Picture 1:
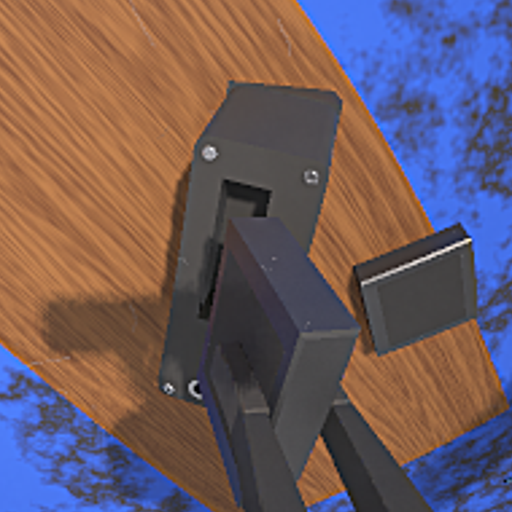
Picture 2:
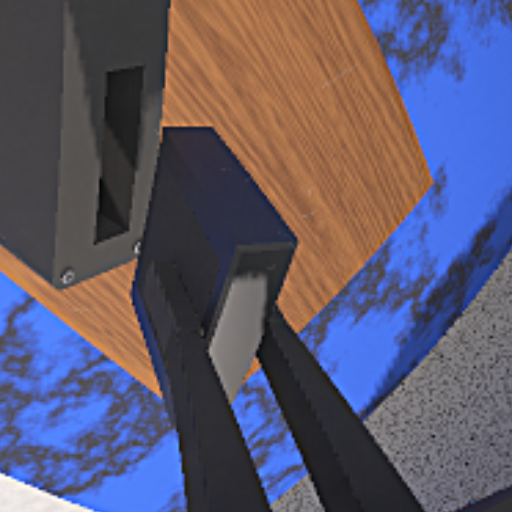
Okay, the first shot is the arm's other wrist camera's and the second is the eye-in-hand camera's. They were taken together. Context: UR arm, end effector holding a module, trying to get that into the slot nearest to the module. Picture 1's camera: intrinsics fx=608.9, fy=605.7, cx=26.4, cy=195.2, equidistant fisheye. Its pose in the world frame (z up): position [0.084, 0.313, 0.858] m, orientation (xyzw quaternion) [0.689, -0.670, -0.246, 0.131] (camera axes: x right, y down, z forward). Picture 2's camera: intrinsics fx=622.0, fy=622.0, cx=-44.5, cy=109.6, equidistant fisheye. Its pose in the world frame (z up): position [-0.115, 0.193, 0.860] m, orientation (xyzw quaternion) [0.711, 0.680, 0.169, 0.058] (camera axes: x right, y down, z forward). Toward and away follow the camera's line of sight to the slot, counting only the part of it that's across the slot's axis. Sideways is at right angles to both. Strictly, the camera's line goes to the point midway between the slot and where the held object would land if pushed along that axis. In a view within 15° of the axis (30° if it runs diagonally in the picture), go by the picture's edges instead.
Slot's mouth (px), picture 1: (232, 259)
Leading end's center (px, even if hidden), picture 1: (234, 302)
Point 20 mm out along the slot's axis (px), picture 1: (217, 294)
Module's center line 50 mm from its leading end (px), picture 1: (291, 422)
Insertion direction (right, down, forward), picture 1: [0.49, -0.46, 0.74]
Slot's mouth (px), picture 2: (119, 158)
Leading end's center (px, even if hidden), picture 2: (169, 215)
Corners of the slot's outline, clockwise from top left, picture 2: (106, 71), (144, 65), (128, 231), (93, 245)
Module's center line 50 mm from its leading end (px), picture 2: (228, 338)
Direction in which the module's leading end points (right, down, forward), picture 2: [0.00, -0.42, 0.91]
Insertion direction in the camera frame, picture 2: [-0.49, -0.27, 0.83]
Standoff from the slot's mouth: 29.2 mm
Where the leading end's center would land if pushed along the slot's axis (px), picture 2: (102, 180)
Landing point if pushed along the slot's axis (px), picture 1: (254, 250)
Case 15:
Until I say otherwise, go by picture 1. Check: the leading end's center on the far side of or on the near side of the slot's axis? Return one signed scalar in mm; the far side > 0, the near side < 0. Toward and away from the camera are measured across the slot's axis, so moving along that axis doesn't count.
-7.0
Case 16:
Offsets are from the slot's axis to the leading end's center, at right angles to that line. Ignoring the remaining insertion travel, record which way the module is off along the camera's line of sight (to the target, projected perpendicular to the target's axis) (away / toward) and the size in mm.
Toward, 7.0 mm
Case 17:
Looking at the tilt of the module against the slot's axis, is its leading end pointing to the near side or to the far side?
Far side
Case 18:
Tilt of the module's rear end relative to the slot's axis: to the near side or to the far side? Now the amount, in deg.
Near side, 11 degrees
